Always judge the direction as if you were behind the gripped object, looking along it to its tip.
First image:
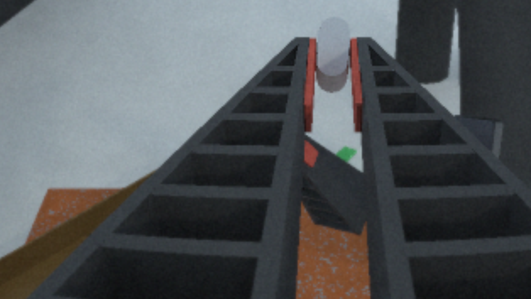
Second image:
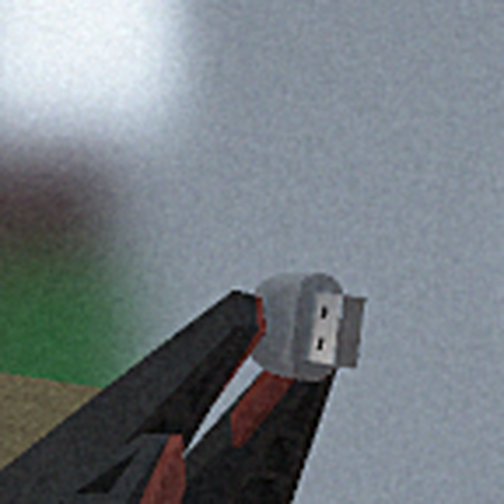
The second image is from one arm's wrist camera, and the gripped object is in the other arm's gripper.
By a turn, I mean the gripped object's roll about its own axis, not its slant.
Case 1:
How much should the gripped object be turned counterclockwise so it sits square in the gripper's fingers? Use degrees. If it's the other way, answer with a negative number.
4
